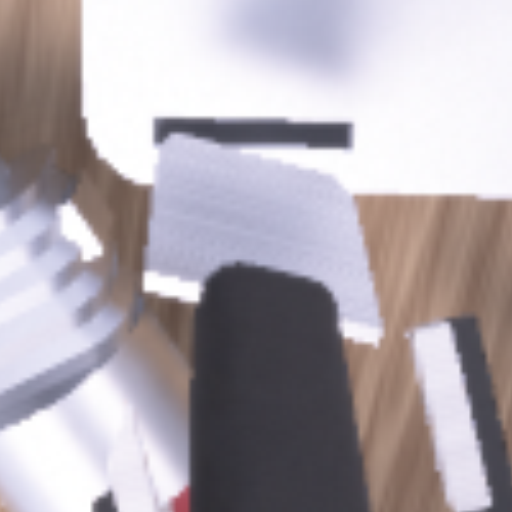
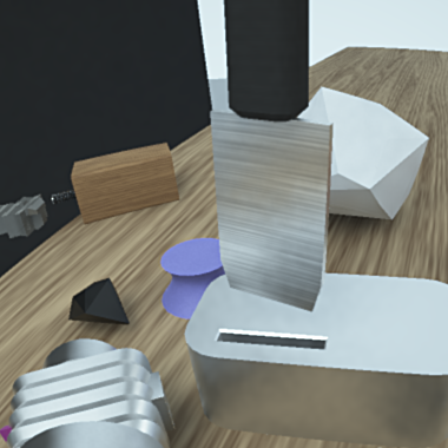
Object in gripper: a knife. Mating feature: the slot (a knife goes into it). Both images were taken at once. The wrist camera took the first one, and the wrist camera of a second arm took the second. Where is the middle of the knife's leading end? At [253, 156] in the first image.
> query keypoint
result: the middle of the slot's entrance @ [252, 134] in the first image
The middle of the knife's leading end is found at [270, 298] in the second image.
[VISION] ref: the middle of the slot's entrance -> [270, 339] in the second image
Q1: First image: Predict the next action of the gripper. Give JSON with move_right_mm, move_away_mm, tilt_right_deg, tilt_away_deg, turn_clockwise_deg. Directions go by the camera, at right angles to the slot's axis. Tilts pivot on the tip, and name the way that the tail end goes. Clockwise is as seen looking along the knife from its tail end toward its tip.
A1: {"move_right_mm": -0.5, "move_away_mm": 1.4, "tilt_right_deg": -4, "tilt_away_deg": 1, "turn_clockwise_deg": -15}
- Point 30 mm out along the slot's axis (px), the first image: [240, 220]
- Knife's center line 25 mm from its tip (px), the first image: [258, 234]
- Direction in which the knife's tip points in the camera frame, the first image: [-0.06, -0.44, 0.90]
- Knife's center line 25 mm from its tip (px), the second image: [269, 203]
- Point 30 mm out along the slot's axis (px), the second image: [259, 234]
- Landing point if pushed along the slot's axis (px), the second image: [274, 336]
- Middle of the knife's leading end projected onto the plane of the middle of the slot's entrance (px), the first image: [257, 125]

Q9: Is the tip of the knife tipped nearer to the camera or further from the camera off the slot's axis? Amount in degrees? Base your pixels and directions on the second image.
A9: 1 deg further
